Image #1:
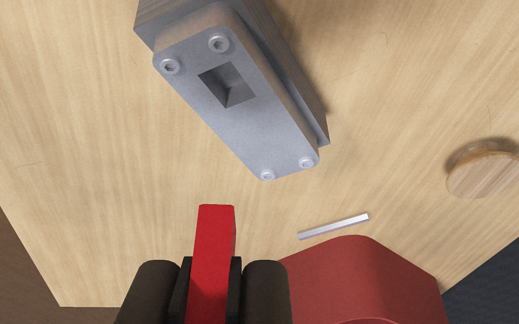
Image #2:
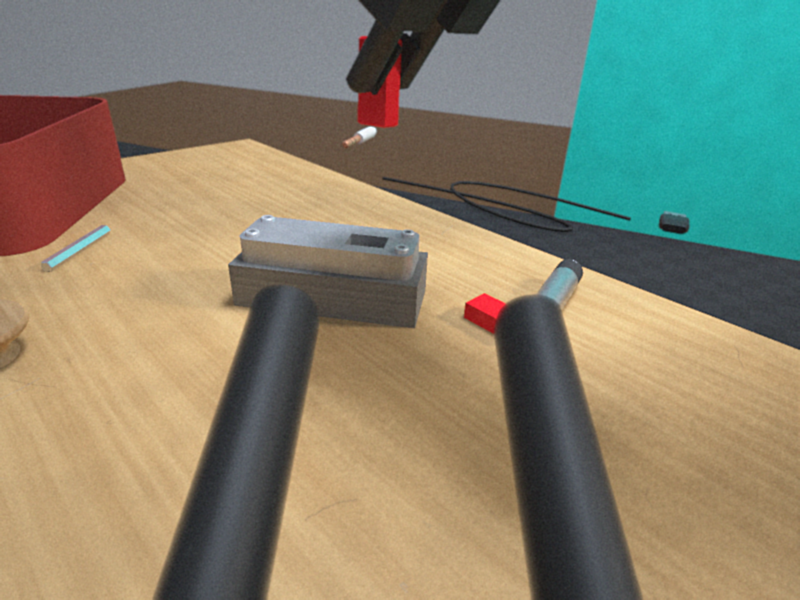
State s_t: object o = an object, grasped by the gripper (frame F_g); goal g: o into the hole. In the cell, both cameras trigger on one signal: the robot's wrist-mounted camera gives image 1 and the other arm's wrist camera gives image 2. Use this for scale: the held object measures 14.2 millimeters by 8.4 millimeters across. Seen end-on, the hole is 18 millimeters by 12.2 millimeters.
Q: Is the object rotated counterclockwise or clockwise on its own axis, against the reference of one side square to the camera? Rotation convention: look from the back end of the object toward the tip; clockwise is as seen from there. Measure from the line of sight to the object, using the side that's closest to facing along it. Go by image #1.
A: counterclockwise

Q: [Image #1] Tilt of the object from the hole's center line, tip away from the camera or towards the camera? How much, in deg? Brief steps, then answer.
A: Tip at [218, 215]
20 mm back along its center line: [211, 293]
If it were straight, that would be at [217, 292]
The difference has a component of 1.5 px away from the camera
At about 1.57 px/mm, that's 1.5 / 1.57 = 1.0 mm
Its back end leans asin(1.0 / 20) = 3° that way, so its tip points towards the camera
Answer: towards, 3°

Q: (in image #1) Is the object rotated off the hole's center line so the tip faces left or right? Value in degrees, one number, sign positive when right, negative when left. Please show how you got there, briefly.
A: Tip at [218, 215]
20 mm back along its center line: [211, 293]
If it were straight, that would be at [217, 292]
The difference has a component of 6.4 px left
At about 4.38 px/mm, that's 6.4 / 4.38 = 1.5 mm
Its back end leans asin(1.5 / 20) = 4° that way, so its tip points right
Answer: 4

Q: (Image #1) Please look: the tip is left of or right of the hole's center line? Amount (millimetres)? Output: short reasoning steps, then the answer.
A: Tip at [218, 215], hole at [227, 86]
Gap along the axis ≈ 51.2 mm
Pushed straight in, it lands at [220, 78]
Its miss has a component of 7.1 px left
Scale that way ≈ 3.06 px/mm
Offset = 7.1 / 3.06 = 2.3 mm
Answer: left, 2.3 mm

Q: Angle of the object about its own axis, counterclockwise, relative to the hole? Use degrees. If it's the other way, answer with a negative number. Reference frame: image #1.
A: -27

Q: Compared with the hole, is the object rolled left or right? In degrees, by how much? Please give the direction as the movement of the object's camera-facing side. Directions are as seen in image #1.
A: right, 27°

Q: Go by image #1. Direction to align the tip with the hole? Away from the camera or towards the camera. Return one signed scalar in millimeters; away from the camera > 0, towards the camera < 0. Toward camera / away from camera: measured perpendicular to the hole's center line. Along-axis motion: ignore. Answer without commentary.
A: 3.5

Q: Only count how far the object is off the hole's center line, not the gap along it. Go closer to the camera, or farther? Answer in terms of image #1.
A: Farther.
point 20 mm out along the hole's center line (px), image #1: [227, 132]
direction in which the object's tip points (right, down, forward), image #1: [0.03, -0.83, 0.56]
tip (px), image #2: [377, 125]
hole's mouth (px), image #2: [367, 240]
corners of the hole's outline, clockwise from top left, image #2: [351, 233], [389, 237], [383, 248], [344, 244]
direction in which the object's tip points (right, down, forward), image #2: [-0.05, 0.90, 0.43]
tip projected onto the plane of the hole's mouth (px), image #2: [376, 241]
